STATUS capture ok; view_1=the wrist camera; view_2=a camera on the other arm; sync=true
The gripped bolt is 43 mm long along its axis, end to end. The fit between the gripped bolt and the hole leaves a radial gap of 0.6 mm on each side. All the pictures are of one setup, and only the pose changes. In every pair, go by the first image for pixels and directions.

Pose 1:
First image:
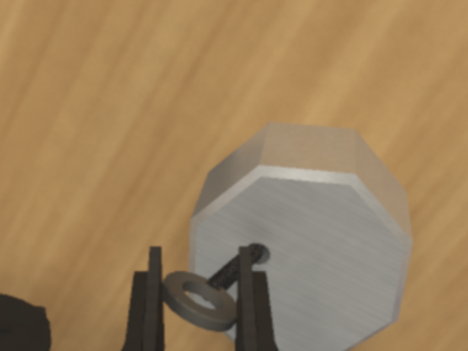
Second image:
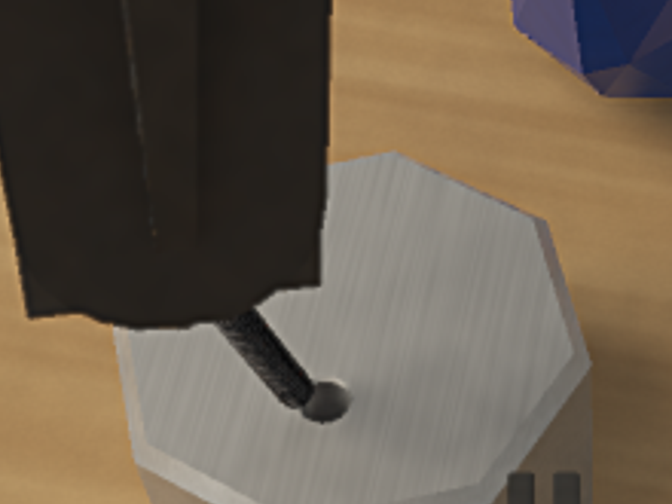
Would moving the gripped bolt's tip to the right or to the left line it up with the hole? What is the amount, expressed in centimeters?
0.08 cm right

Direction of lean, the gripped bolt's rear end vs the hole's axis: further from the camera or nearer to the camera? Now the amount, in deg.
10 degrees nearer

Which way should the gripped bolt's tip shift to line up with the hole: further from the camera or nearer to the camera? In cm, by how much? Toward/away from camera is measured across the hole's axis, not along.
0.24 cm further
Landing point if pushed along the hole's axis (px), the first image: (256, 244)

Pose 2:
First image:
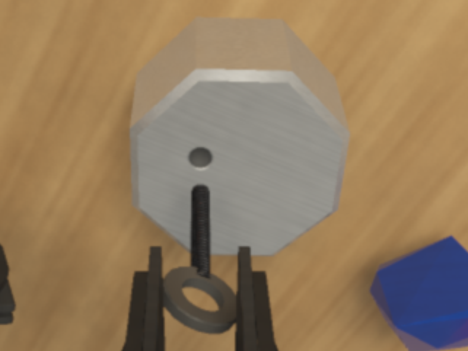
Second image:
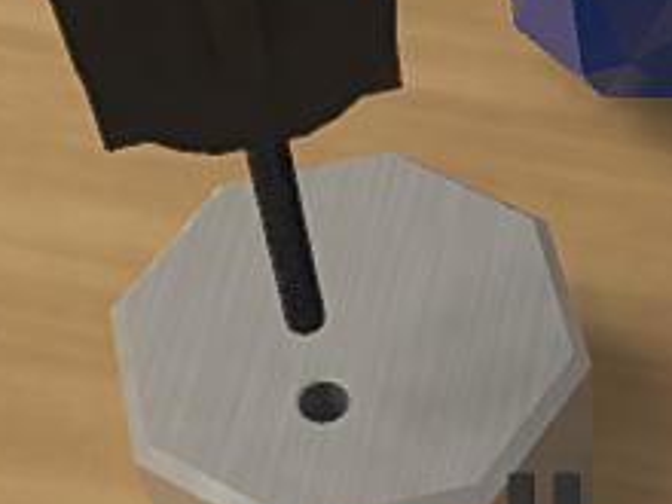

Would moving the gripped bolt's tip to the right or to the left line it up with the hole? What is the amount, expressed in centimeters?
0.00 cm

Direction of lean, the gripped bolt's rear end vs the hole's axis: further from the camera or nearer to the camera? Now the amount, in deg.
0 degrees

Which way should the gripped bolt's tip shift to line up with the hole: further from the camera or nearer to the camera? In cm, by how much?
0.00 cm
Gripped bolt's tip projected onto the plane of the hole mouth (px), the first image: (200, 158)
